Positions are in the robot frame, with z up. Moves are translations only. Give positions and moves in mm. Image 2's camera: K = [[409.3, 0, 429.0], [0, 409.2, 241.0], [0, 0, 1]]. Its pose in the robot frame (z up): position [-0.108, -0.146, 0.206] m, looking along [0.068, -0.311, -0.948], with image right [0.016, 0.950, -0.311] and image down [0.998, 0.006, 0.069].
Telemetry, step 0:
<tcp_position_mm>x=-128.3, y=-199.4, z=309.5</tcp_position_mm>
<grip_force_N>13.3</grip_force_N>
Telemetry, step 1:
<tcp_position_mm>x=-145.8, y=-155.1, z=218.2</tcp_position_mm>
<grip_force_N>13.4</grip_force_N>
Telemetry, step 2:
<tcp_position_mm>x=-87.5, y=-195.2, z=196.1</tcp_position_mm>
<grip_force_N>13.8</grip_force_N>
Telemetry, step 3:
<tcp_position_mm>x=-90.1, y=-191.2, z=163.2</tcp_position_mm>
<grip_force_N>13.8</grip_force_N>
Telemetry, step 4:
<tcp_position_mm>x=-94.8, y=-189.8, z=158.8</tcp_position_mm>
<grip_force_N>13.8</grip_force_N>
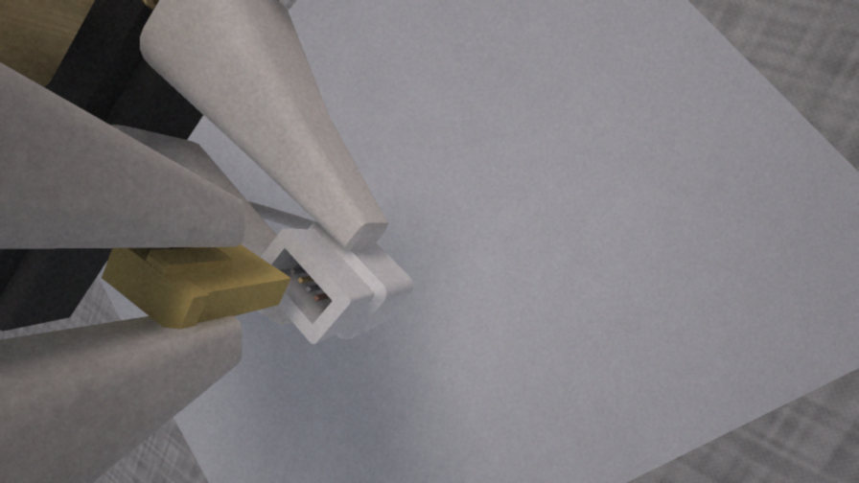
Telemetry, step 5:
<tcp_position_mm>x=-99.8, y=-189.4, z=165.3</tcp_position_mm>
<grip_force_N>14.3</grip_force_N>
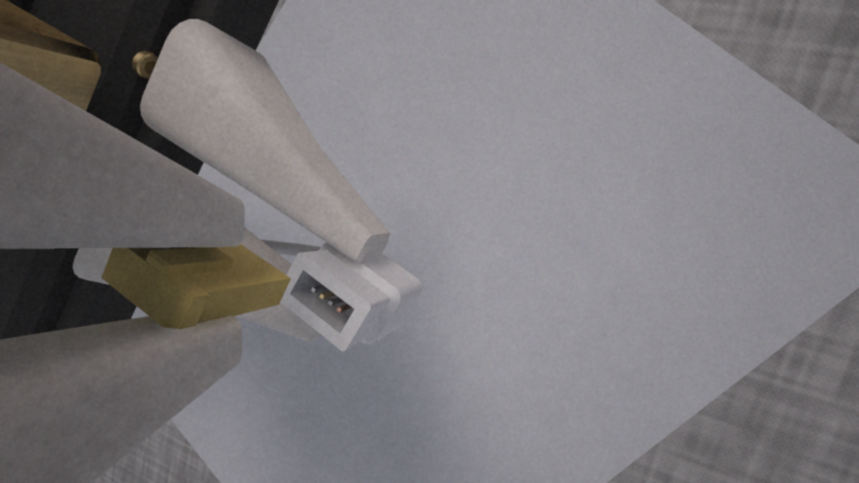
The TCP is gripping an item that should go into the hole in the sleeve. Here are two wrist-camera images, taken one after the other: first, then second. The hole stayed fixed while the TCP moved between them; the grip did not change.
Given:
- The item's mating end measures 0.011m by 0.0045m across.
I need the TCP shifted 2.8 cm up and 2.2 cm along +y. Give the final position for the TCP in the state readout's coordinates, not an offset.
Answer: x=-99.8, y=-167.4, z=193.3
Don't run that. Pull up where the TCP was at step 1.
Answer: x=-145.8, y=-155.1, z=218.2
